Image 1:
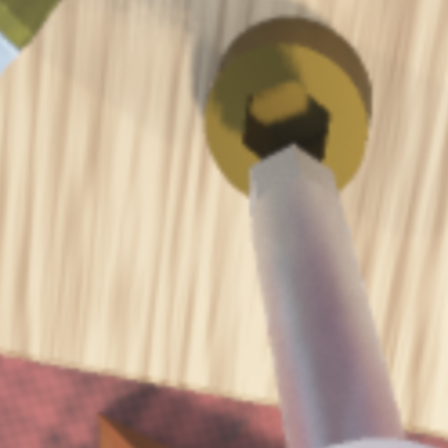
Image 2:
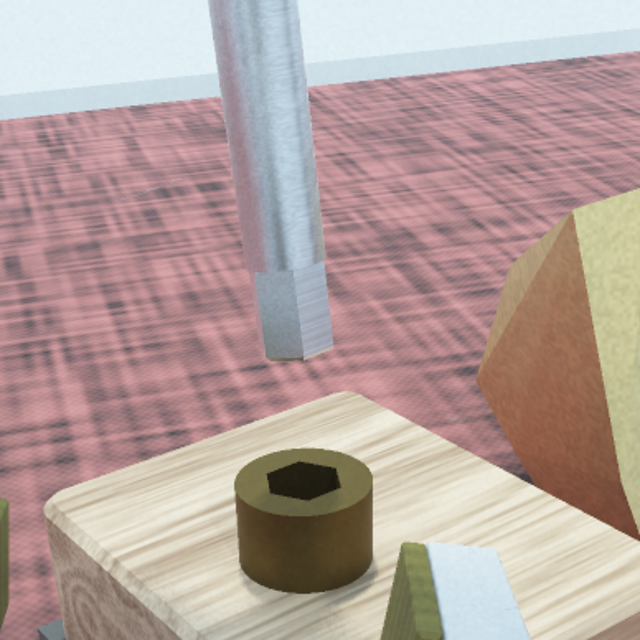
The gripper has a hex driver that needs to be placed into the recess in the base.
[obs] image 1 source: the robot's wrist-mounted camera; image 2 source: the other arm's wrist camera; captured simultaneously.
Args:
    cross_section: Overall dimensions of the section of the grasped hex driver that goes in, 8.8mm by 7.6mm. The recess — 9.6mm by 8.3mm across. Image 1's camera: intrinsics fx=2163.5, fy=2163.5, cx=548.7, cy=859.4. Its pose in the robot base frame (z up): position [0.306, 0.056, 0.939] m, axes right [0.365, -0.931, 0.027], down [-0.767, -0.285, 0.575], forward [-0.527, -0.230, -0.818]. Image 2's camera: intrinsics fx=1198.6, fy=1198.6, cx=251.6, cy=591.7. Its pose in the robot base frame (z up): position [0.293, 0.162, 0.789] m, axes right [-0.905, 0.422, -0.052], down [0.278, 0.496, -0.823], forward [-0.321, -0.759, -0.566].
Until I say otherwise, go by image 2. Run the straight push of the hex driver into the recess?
Not yet. Tilt the hex driver's tail end 5° to the right and 7° nearer to the camera, pivoting on its tip. Twist it 5° clockwise, as seen from its tail end. Move the hex driver 1.8 mm nearer to the camera. Then guide it straight in.
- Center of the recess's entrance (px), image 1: [286, 128]
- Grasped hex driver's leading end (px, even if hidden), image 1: [290, 189]
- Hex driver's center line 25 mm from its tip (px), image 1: [312, 289]
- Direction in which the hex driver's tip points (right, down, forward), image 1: [-0.17, -0.59, 0.79]
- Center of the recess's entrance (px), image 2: [303, 480]
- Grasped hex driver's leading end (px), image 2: [296, 351]
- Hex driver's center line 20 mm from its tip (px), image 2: [273, 164]
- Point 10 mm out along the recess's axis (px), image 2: [300, 403]
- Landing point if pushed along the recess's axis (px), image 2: [300, 473]
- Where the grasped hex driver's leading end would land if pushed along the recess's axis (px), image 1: [301, 140]
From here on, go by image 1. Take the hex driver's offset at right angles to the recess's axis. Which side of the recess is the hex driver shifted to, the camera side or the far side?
The far side, 0.7 mm.
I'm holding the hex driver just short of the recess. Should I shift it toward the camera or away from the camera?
I should shift it toward the camera.
